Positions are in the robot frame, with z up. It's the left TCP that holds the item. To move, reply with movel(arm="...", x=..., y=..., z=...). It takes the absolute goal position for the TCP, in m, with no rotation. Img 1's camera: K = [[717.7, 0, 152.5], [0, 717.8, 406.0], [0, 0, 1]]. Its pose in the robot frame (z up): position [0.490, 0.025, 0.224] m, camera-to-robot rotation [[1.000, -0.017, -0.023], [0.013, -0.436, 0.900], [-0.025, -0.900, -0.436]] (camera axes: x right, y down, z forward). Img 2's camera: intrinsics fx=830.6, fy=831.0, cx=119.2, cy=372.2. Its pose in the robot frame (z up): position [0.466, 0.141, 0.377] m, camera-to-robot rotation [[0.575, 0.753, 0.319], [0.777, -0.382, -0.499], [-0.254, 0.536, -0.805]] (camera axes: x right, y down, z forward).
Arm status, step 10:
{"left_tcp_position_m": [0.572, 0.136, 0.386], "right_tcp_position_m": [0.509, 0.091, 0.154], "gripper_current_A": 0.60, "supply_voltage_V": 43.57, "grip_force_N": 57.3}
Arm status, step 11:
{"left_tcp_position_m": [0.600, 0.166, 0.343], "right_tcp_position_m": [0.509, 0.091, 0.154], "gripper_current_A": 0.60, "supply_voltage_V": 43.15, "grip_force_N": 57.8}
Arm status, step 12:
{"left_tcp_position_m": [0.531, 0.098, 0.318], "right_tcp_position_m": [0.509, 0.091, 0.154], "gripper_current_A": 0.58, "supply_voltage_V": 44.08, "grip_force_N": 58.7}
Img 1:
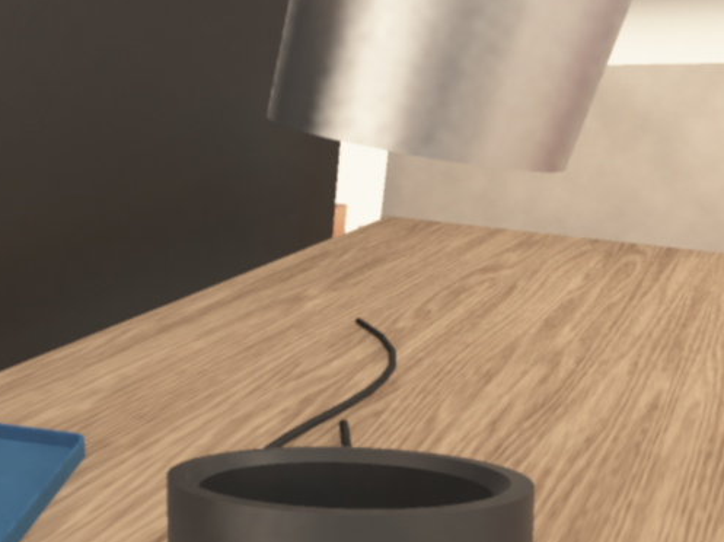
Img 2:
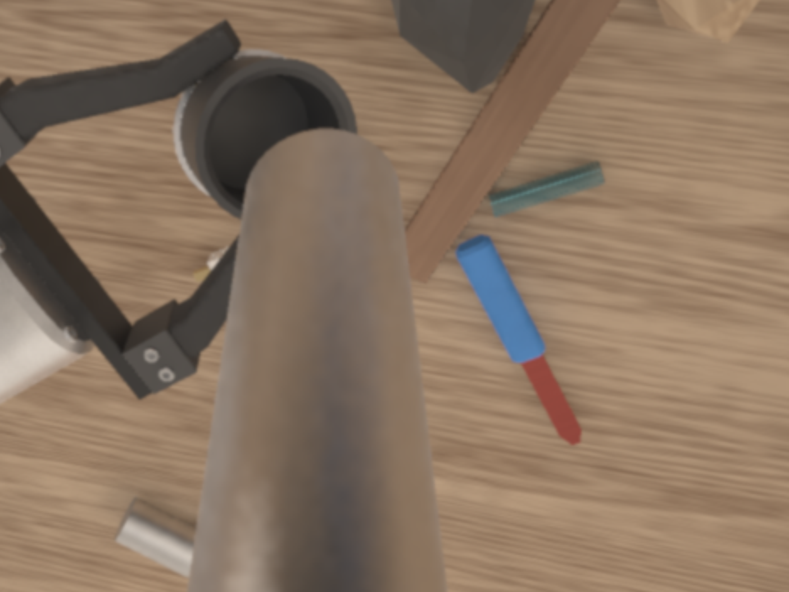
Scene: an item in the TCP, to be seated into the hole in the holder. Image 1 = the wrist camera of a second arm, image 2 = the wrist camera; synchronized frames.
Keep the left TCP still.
movel(arm="left", x=0.531, y=0.098, z=0.318)
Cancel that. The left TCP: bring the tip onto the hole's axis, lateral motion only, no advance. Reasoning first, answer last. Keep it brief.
Now at [0.531, 0.098, 0.318]
Move by [-0.007, 0.002, -0.001]
x: 0.531 - 0.007 = 0.524
y: 0.098 + 0.002 = 0.100
z: 0.318 - 0.001 = 0.317
Answer: movel(arm="left", x=0.524, y=0.100, z=0.317)
